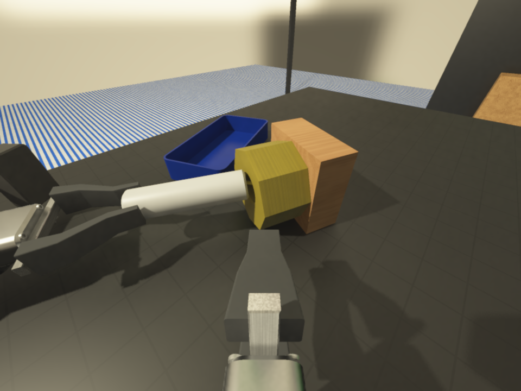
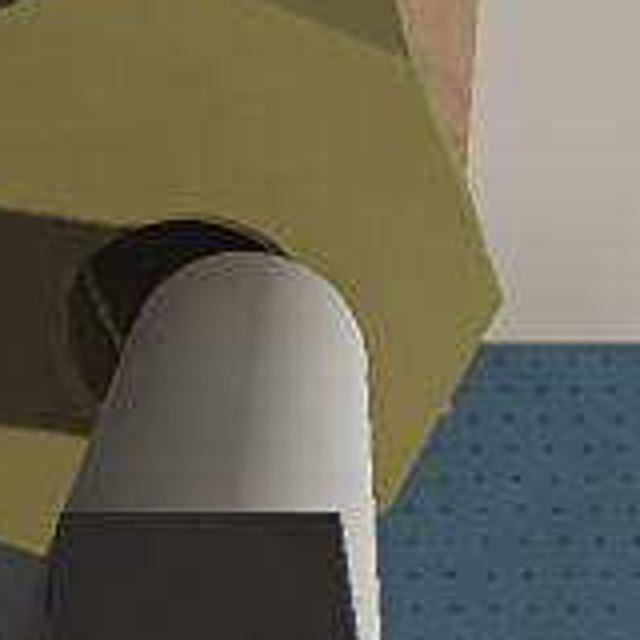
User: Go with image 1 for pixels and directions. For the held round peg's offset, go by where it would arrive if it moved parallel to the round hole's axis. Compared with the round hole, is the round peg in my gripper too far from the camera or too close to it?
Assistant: It's too close to the camera.
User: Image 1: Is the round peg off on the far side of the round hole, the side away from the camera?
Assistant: No
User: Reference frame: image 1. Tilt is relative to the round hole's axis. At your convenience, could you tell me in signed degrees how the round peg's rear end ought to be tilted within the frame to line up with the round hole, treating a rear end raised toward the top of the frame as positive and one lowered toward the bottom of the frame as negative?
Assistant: -5°
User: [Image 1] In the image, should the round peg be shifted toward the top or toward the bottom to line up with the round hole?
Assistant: Toward the bottom
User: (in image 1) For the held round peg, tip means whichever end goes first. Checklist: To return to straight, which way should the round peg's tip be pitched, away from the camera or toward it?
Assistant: The tip should be pitched 12° away from the camera.
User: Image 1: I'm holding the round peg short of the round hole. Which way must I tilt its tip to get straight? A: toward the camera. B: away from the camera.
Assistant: B
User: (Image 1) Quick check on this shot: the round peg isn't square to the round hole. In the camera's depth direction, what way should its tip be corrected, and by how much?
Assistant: Away from the camera, 12°
